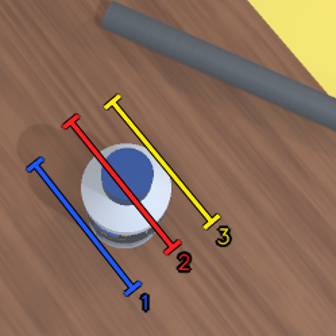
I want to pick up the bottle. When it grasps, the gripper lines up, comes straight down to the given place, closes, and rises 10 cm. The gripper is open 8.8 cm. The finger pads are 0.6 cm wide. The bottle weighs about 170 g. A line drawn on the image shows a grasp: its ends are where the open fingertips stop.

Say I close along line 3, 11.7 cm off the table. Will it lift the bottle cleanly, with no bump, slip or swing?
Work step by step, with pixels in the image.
Open fingertips: (112, 101) and (211, 221)
Way in: clear.
Between the pads: nothing. They close 0.5 cm to the side of it.
Answer: No
